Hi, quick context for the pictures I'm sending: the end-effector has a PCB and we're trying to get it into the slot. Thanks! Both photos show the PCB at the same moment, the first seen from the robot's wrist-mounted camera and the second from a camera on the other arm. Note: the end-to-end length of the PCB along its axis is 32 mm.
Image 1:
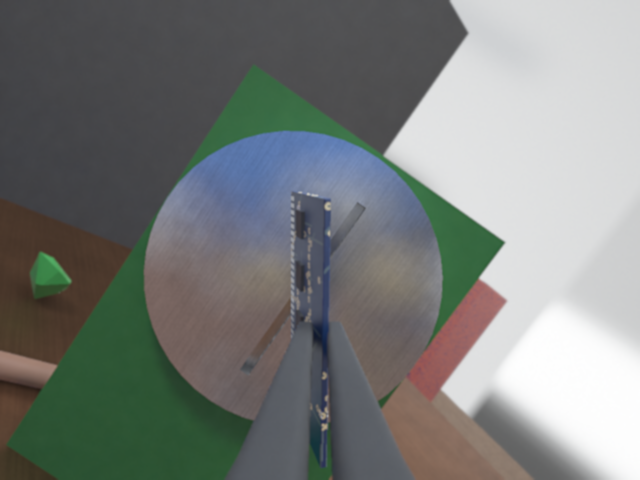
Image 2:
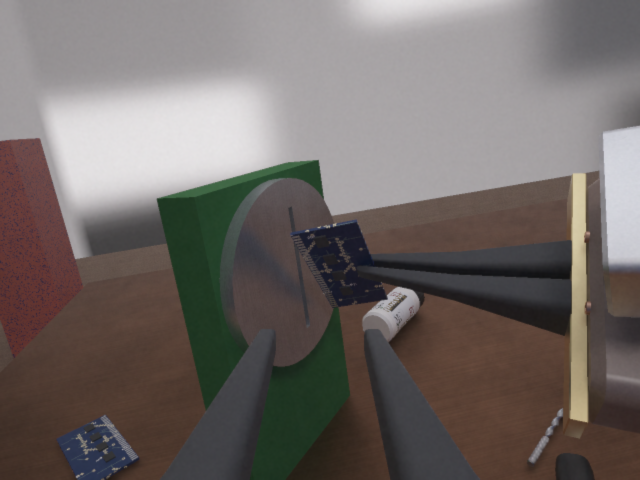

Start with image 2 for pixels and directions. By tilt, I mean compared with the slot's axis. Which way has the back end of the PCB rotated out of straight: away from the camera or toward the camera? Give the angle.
Away from the camera, 14°
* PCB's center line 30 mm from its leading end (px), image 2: (369, 264)
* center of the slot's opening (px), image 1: (301, 290)

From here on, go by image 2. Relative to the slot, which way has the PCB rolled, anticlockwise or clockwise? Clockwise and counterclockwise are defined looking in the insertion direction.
anticlockwise
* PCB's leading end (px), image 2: (313, 274)
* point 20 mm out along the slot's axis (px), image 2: (332, 271)
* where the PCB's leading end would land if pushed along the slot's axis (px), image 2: (299, 273)
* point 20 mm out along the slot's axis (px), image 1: (296, 305)

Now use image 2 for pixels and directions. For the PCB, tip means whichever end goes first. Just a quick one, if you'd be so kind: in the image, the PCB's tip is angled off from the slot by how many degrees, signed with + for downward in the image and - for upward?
+13°

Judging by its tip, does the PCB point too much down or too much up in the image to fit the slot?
down
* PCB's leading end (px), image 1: (293, 299)
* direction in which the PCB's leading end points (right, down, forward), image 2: [-0.95, 0.18, 0.26]
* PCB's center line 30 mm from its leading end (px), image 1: (322, 337)
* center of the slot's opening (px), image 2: (299, 269)
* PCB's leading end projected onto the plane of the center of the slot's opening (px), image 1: (295, 293)

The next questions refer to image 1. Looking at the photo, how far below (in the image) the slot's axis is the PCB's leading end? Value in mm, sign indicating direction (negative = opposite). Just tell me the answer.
0.9
